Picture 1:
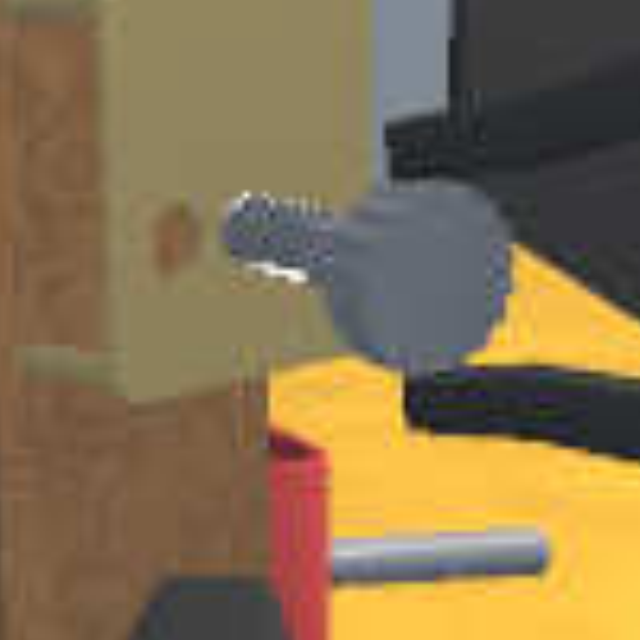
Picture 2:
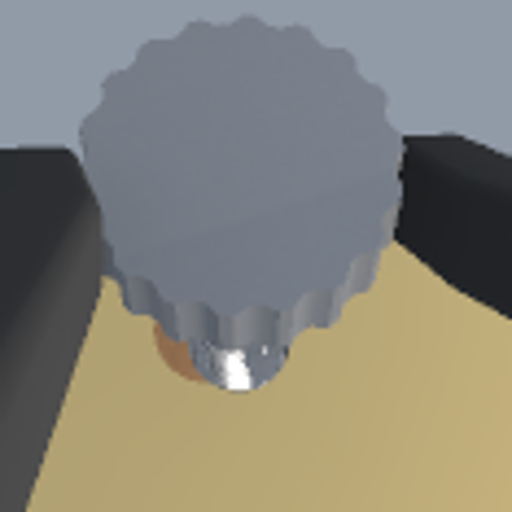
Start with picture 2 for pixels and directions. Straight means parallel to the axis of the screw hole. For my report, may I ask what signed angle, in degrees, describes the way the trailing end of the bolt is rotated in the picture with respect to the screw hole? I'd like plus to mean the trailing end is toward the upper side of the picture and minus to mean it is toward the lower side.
+16.4°
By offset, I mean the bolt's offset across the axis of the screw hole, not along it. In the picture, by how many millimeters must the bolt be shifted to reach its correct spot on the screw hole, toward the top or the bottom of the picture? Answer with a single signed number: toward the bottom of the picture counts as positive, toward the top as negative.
-3 mm
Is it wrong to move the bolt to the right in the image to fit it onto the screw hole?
Yes
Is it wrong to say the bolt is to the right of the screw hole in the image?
No
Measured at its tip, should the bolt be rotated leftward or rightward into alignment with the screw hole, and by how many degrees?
Leftward, 5.3°
